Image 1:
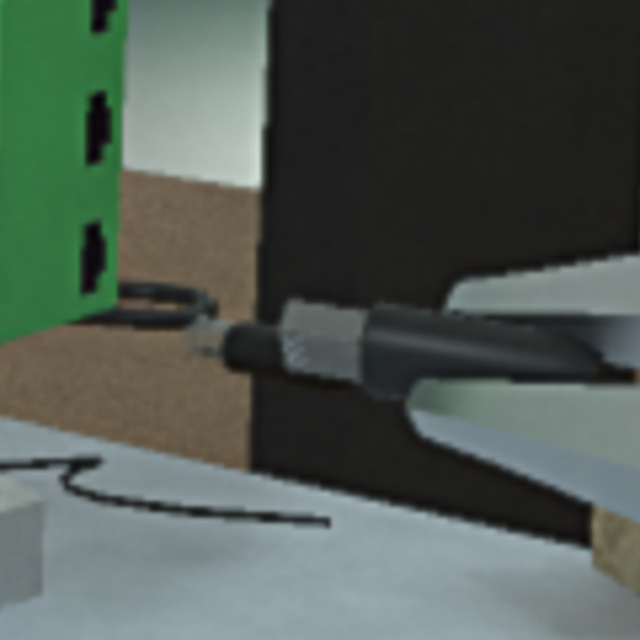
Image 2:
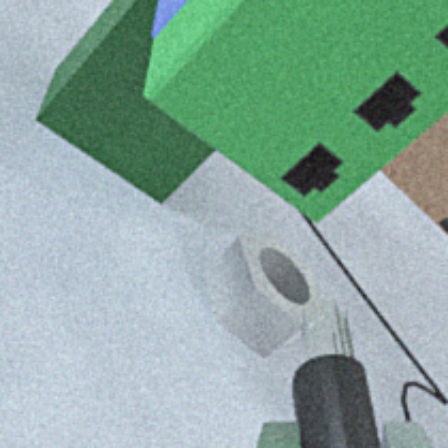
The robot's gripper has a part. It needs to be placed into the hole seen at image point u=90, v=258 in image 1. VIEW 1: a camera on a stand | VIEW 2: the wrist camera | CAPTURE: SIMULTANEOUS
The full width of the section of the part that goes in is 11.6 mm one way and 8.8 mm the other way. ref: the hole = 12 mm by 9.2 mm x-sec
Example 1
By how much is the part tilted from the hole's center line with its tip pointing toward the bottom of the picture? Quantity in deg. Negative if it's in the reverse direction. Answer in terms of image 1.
-2
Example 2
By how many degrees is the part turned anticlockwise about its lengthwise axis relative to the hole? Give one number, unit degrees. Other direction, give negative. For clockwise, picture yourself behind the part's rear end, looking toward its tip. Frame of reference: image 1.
42
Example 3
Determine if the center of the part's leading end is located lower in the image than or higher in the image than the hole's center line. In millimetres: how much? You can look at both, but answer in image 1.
9 mm lower
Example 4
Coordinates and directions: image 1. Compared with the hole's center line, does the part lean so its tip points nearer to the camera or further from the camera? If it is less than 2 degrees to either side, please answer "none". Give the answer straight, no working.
nearer
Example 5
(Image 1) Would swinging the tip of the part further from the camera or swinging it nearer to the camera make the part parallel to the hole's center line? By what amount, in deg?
6 degrees further
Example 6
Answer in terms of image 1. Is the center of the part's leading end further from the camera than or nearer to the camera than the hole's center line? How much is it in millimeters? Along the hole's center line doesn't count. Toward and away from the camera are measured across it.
11 mm further
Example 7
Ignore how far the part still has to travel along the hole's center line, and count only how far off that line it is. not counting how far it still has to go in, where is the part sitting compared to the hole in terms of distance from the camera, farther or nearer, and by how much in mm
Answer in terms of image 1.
farther, 11 mm
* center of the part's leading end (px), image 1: (287, 334)
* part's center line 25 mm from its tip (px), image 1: (426, 357)
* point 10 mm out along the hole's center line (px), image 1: (141, 264)
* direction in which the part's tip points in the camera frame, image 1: [-0.91, -0.12, 0.40]
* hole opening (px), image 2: (311, 170)
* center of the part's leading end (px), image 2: (318, 319)
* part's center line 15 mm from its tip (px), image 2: (328, 379)
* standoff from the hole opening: 35 mm
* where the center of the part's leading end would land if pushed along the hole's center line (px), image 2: (305, 218)
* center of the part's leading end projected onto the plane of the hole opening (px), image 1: (109, 310)
